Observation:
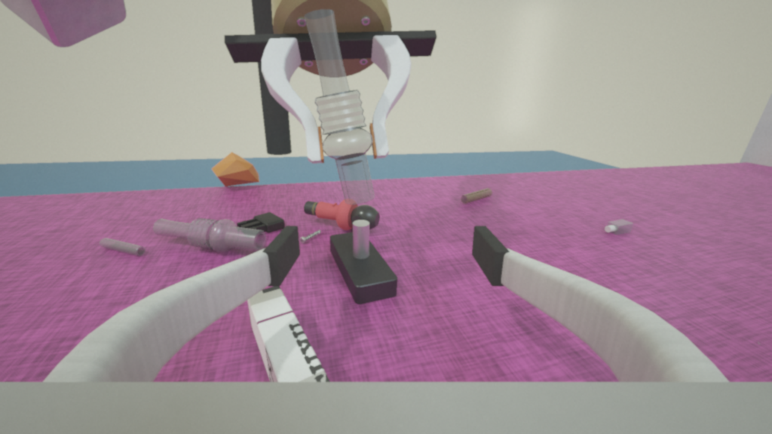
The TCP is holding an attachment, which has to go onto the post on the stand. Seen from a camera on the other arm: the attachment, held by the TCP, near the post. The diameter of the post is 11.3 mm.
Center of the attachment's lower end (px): x=360, y=199
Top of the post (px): x=361, y=223
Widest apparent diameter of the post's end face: 16 px
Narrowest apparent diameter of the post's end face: 7 px
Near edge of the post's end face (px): x=361, y=226
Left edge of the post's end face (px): x=352, y=223
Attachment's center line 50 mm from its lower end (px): x=339, y=105
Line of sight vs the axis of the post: 66°
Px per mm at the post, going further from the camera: 0.6
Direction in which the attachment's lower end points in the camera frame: [0.18, 0.92, 0.34]
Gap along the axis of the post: 29.2 mm
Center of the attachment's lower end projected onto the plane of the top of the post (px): x=360, y=246

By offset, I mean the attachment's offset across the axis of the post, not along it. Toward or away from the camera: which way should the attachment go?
Away from the camera

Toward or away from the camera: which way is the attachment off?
Toward the camera

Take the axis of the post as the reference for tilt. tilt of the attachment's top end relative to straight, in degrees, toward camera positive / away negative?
-3°

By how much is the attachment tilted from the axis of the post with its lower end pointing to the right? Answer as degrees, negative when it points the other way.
12

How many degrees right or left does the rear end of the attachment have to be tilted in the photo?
12° right.
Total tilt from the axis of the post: 13°
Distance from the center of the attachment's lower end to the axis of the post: 34.2 mm
